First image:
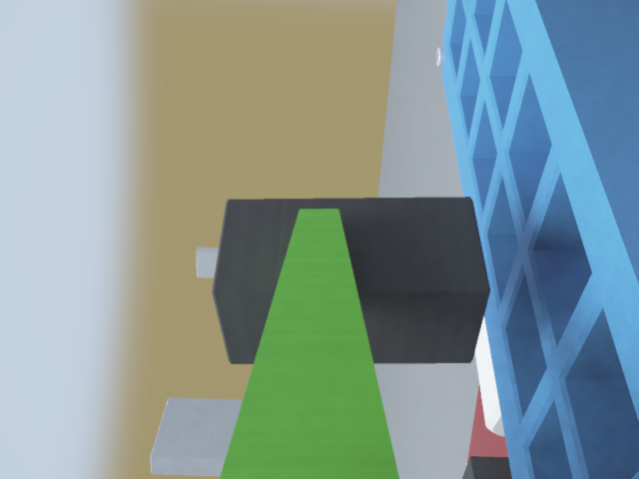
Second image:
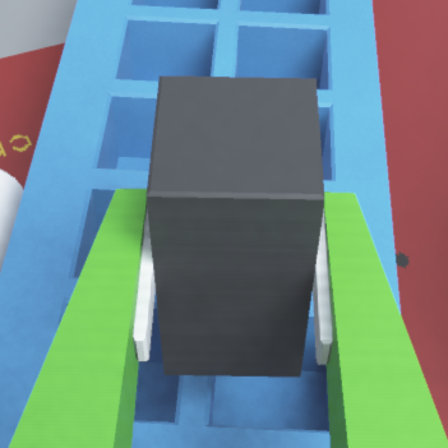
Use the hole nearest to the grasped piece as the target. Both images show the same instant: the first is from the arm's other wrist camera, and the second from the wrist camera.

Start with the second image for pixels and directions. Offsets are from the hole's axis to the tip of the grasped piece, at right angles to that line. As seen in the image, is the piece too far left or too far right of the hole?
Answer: Too far left

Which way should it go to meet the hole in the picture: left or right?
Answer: Right

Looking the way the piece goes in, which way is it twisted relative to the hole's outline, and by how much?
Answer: Counterclockwise, 2°

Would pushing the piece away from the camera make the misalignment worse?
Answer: Yes
